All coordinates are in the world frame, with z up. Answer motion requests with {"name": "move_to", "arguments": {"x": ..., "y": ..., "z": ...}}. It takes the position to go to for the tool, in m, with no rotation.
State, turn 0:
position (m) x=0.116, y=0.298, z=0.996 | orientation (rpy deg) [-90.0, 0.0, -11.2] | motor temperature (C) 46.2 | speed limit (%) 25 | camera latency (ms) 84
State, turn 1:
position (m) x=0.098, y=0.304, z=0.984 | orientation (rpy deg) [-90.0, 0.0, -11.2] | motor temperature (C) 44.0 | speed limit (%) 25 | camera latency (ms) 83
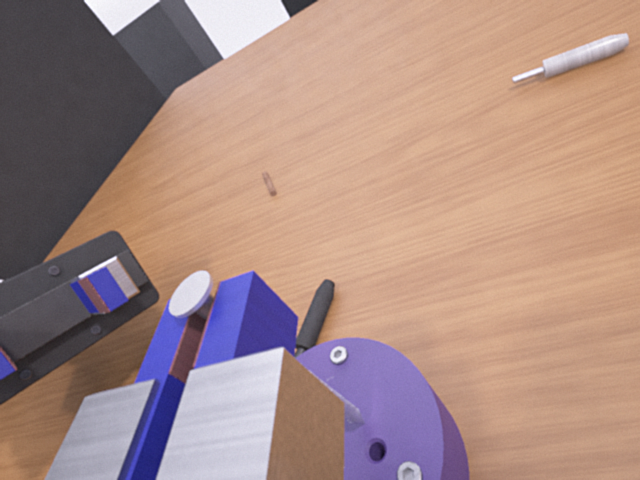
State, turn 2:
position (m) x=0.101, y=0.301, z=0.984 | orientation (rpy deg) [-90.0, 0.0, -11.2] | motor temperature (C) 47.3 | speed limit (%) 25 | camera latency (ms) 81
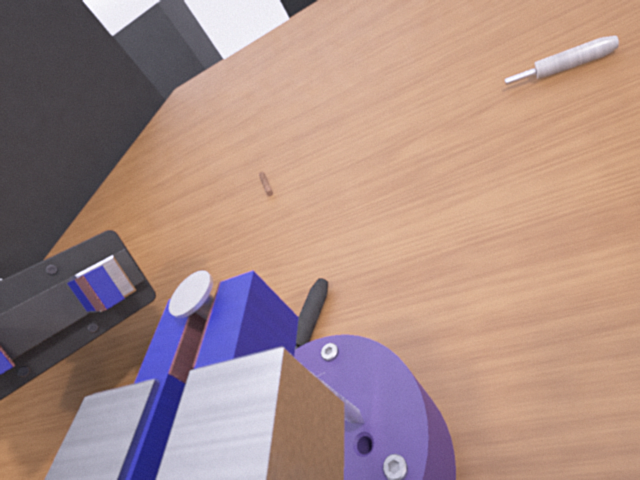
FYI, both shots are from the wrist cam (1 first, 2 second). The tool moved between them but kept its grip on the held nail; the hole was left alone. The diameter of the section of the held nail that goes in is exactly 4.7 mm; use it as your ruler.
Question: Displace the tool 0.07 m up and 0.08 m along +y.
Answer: {"name": "move_to", "arguments": {"x": 0.101, "y": 0.381, "z": 1.054}}
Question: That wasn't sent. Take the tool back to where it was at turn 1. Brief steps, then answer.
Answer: Now at x=0.101, y=0.301, z=0.984
Move by x=-0.003, y=0.003, z=0.000
x: 0.101 - 0.003 = 0.098
y: 0.301 + 0.003 = 0.304
z: 0.984 + 0.000 = 0.984
Answer: {"name": "move_to", "arguments": {"x": 0.098, "y": 0.304, "z": 0.984}}
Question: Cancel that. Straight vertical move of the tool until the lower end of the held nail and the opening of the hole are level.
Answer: {"name": "move_to", "arguments": {"x": 0.101, "y": 0.301, "z": 0.984}}
